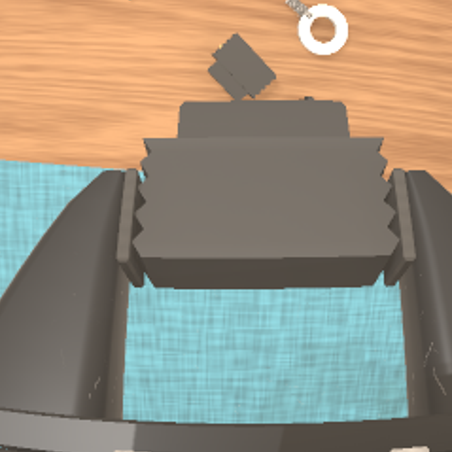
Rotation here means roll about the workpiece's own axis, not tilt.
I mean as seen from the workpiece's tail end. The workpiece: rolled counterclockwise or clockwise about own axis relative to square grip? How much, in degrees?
0°
